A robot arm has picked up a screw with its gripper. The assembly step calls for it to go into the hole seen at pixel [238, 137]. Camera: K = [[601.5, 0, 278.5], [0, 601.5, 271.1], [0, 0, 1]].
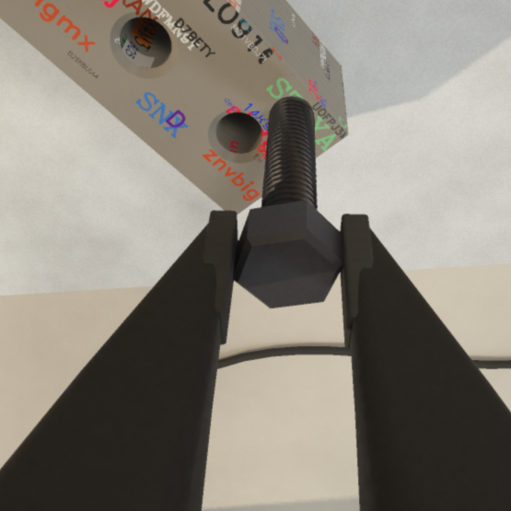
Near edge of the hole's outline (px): [240, 115]
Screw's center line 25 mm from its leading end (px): [290, 171]
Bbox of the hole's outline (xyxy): [215, 115, 262, 157]
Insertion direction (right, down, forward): [0.03, -0.68, 0.73]
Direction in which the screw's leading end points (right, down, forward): [0.03, -0.68, 0.73]

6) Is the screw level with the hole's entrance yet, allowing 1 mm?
No
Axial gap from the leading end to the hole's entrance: 9 mm
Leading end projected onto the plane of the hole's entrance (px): [292, 99]

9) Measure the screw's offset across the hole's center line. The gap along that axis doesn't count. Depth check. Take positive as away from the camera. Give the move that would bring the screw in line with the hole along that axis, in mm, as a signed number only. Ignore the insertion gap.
+13

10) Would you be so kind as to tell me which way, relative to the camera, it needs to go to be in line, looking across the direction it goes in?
Away from the camera
